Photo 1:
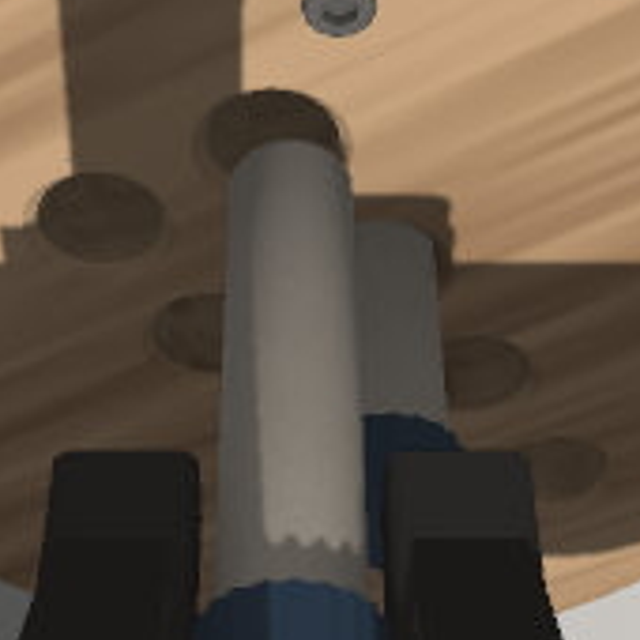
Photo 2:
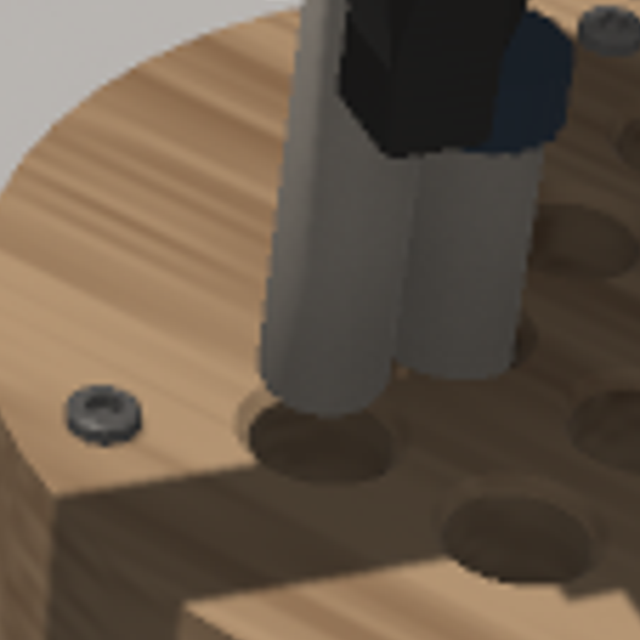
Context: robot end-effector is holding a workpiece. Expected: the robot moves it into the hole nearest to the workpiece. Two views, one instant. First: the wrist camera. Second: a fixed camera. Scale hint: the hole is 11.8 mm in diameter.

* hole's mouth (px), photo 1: [272, 149]
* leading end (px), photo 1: [290, 180]
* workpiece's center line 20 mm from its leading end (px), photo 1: [291, 359]
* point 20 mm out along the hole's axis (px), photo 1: [269, 320]
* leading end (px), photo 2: [321, 379]
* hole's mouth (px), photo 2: [322, 429]
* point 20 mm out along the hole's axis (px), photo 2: [350, 224]
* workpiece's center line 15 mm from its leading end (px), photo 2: [342, 224]
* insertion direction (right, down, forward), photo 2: [-0.10, 0.84, 0.53]
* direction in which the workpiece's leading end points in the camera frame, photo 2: [-0.10, 0.85, 0.52]
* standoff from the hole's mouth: 3.8 mm
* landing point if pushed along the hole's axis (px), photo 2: [316, 417]
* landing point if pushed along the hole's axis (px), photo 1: [291, 150]

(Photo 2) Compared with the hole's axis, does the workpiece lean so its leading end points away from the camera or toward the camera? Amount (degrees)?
0°

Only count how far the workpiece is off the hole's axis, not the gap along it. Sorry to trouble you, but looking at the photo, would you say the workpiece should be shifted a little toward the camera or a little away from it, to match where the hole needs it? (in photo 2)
toward

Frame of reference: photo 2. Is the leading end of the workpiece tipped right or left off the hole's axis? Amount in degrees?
0°

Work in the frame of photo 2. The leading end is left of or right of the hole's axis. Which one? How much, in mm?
0.6 mm left
